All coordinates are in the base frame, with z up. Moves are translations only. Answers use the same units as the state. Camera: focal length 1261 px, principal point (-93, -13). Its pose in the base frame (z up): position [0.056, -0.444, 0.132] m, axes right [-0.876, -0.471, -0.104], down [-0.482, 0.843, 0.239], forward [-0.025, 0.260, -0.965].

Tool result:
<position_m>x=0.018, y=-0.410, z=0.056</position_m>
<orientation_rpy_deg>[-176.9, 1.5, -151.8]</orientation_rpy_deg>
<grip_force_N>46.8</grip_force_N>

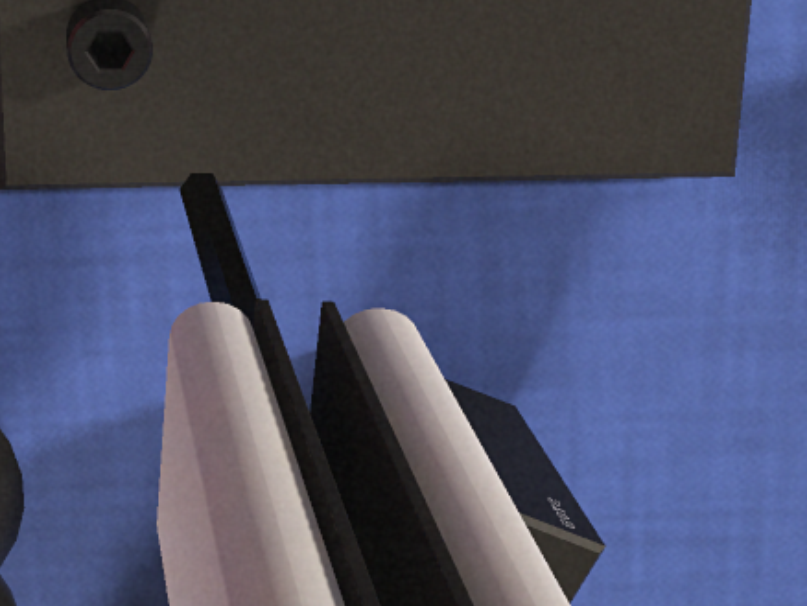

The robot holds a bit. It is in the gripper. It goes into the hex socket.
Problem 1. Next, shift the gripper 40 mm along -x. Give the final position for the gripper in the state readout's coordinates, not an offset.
x=-0.022, y=-0.410, z=0.056

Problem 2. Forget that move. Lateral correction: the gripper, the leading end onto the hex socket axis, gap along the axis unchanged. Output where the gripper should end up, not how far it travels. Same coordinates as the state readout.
x=0.030, y=-0.415, z=0.056
